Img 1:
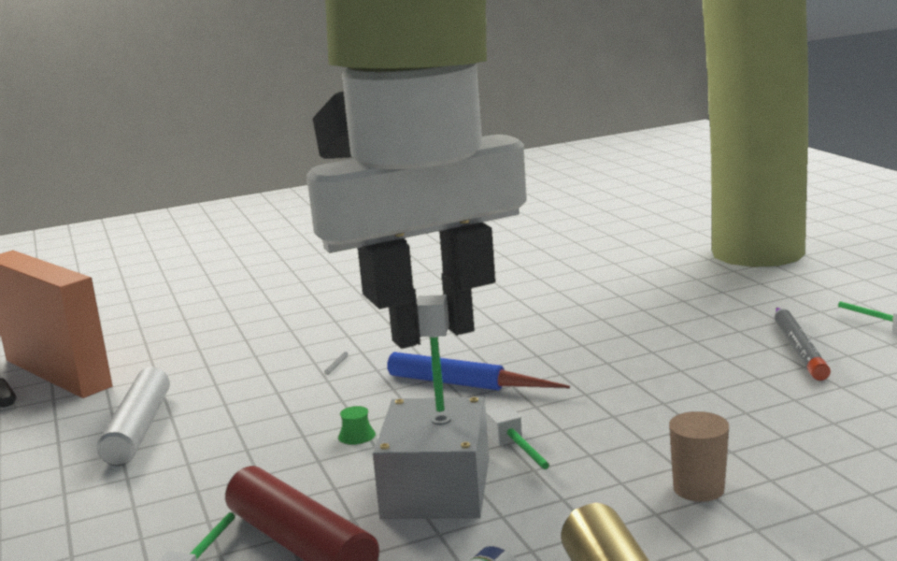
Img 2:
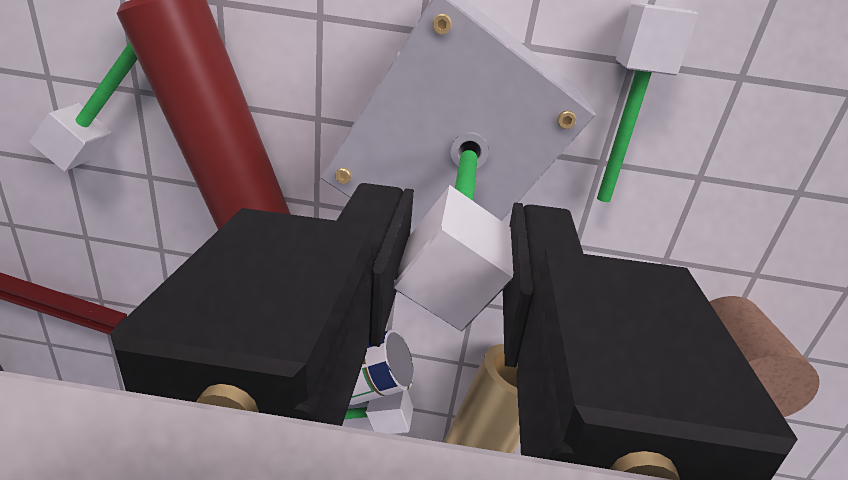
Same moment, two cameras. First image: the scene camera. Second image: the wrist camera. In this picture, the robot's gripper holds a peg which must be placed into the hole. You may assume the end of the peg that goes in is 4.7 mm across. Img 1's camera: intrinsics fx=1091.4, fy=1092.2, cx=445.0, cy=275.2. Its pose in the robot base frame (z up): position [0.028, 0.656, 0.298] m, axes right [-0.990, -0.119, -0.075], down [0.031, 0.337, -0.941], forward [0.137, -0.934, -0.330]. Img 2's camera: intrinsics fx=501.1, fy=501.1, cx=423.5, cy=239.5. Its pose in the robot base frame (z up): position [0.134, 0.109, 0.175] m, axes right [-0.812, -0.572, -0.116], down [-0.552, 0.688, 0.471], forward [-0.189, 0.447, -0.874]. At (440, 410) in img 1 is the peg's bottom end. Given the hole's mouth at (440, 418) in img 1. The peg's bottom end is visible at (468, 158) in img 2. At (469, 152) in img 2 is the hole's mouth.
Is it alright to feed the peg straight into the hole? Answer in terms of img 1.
Yes. It's lined up and straight, so push it straight in.
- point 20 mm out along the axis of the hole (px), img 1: (438, 383)
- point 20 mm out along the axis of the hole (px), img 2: (466, 178)
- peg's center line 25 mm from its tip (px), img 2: (463, 194)
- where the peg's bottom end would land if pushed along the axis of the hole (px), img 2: (469, 152)
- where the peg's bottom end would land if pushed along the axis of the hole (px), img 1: (441, 418)
